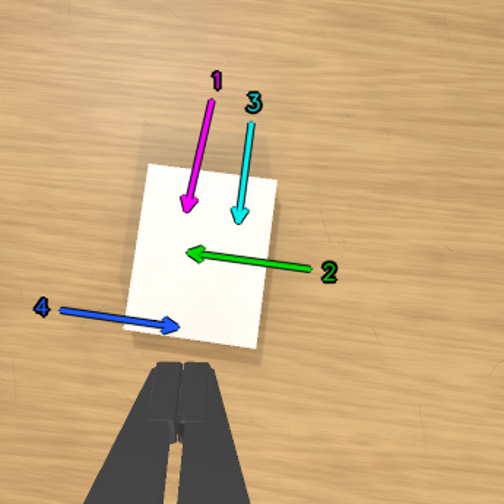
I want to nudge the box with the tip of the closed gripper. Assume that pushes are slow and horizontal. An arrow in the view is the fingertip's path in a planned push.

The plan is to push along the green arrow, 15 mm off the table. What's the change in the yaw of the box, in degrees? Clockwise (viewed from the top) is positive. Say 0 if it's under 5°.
0
